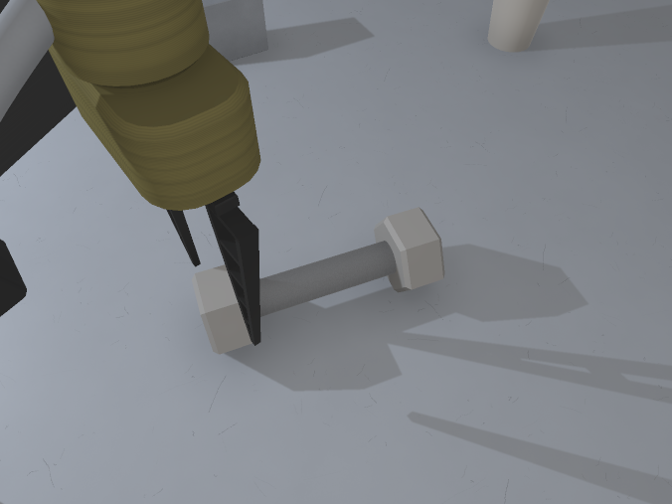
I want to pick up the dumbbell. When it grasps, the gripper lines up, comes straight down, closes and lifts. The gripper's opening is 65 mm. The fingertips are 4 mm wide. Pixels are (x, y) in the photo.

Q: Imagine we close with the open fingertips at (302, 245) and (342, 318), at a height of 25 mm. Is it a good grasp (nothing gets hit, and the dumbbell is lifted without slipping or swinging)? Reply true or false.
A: true
